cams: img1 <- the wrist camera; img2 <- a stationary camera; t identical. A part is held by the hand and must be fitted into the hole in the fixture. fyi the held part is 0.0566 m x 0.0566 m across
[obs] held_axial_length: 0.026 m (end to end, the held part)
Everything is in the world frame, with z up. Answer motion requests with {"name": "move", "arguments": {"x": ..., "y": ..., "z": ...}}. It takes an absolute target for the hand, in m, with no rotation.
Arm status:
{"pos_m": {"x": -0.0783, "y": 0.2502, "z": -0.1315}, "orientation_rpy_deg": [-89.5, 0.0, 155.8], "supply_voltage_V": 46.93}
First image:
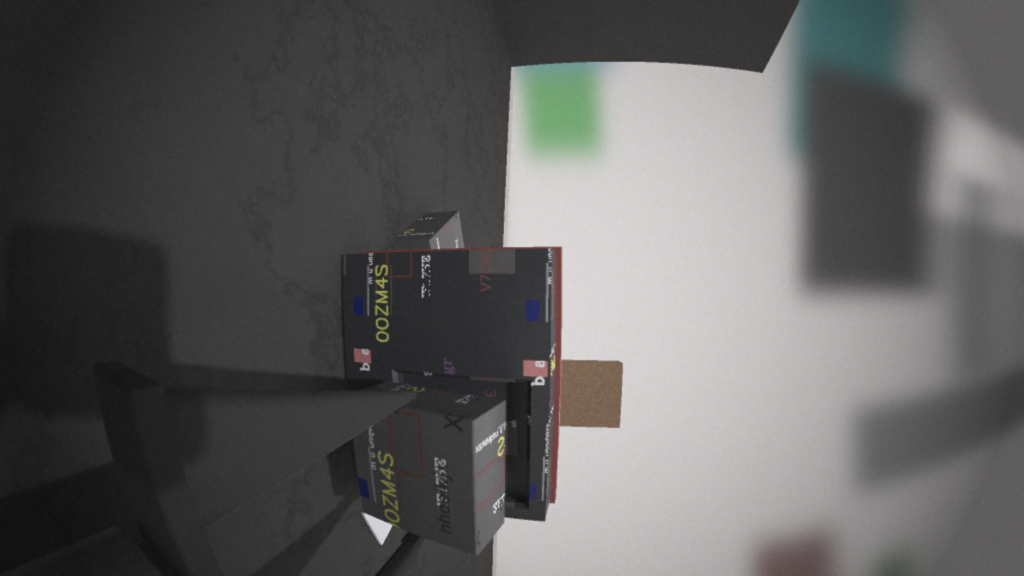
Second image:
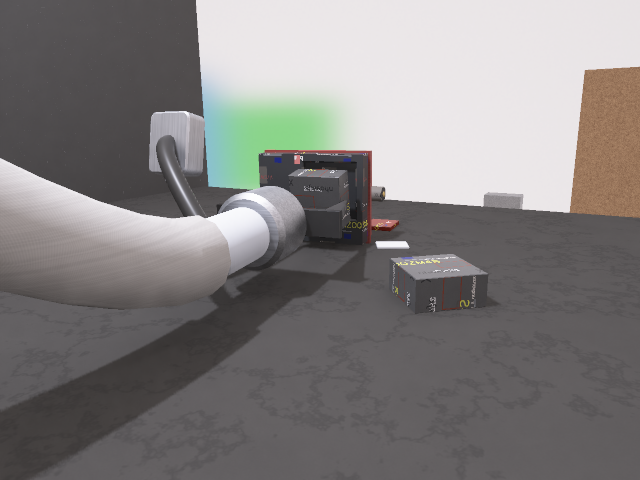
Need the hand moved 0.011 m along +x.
{"name": "move", "arguments": {"x": -0.0673, "y": 0.2502, "z": -0.1315}}
